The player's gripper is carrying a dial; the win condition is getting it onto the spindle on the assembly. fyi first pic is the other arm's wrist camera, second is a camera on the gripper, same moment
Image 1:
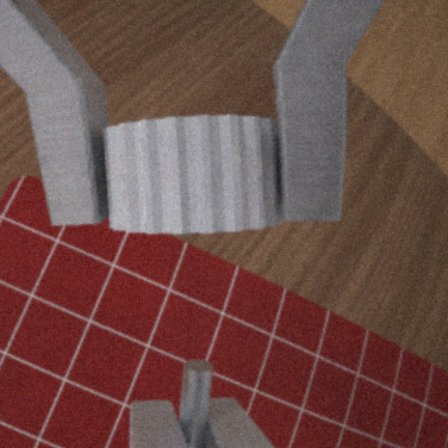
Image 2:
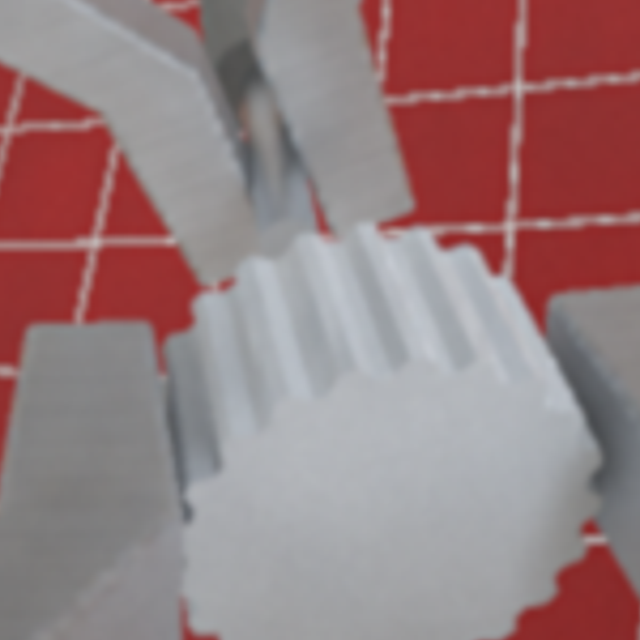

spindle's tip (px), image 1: (198, 365)
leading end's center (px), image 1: (196, 222)
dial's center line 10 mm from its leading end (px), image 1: (193, 167)
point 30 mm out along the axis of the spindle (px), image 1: (208, 218)
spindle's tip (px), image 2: (289, 245)
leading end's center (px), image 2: (345, 393)
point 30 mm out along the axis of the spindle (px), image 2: (319, 432)
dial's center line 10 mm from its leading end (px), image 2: (370, 471)
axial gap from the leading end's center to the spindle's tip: 29 mm
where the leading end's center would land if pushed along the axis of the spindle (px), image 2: (310, 214)
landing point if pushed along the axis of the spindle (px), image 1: (186, 371)
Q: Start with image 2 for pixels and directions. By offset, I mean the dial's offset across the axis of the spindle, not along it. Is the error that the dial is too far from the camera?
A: No
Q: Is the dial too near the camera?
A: Yes
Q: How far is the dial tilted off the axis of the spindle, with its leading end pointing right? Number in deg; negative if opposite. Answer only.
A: -5
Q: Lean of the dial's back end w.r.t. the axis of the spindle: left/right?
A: right
